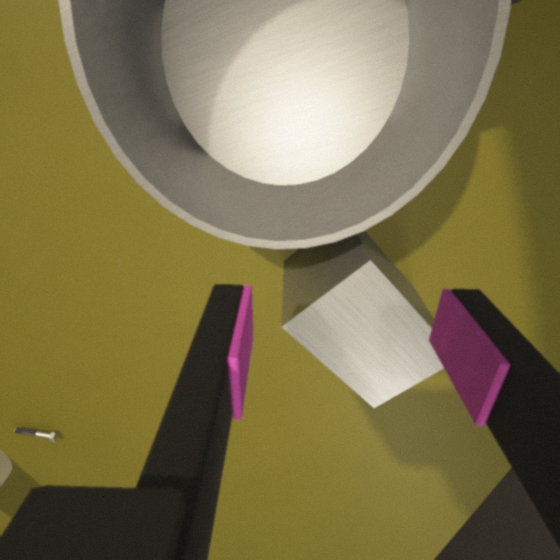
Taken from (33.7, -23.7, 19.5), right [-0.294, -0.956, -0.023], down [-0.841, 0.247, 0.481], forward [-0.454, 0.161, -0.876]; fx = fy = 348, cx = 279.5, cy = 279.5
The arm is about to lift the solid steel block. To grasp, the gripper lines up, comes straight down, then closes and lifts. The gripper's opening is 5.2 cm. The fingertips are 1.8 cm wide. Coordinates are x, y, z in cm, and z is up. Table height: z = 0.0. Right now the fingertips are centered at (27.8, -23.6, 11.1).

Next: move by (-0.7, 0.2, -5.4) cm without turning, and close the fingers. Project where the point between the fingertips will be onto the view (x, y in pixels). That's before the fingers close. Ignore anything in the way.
(325, 257)

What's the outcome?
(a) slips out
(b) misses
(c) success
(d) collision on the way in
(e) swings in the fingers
d

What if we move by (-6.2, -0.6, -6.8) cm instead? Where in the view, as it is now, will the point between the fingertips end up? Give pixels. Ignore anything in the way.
(361, 330)

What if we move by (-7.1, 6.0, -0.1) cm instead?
(235, 484)

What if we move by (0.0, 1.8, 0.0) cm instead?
(282, 326)

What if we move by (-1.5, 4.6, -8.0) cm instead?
(243, 270)
